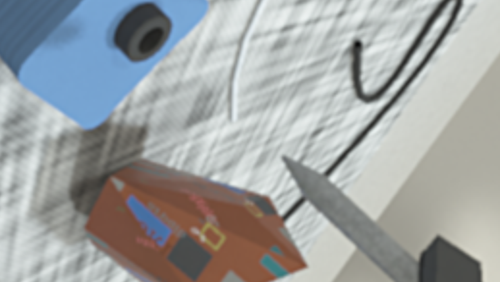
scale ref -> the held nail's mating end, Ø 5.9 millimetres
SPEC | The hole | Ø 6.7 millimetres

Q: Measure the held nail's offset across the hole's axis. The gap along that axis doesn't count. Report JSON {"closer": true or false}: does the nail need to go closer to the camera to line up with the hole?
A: {"closer": true}
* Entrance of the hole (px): [150, 40]
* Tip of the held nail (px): [282, 156]
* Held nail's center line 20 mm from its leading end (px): [357, 226]
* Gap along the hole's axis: 0.035 m
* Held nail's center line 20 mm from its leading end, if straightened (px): [357, 226]
